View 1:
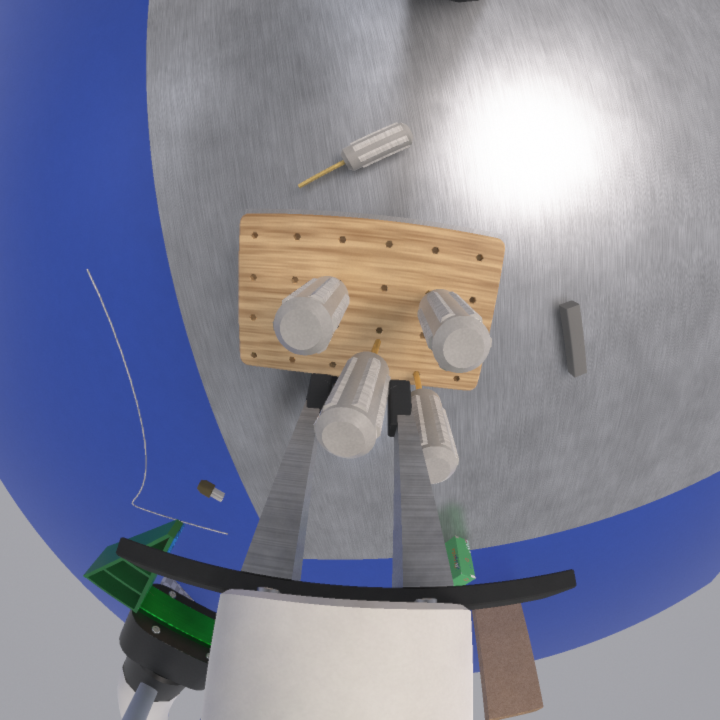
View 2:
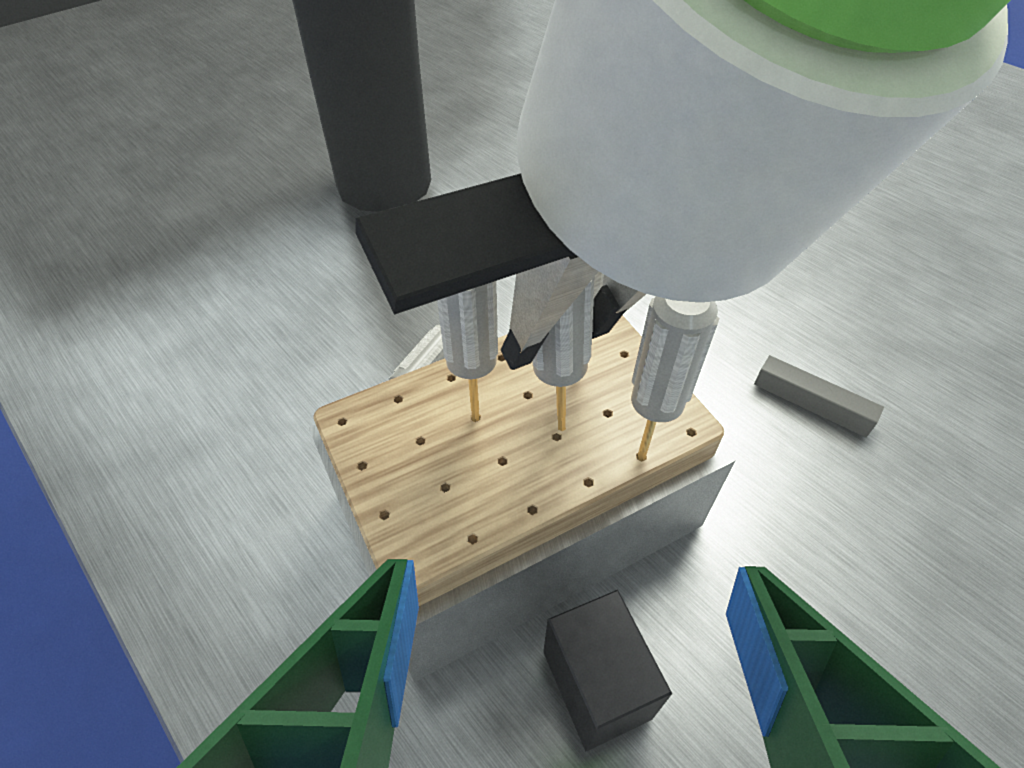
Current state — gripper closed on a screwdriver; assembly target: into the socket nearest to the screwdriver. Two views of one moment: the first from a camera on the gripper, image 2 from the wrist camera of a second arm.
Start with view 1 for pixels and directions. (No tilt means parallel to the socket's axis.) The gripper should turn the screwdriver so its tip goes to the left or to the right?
So the tip goes to the left.
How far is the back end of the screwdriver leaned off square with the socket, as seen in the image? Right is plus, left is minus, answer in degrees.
-5.2°
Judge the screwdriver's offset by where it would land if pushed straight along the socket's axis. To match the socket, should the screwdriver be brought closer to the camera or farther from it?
Closer
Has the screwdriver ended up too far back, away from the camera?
Yes
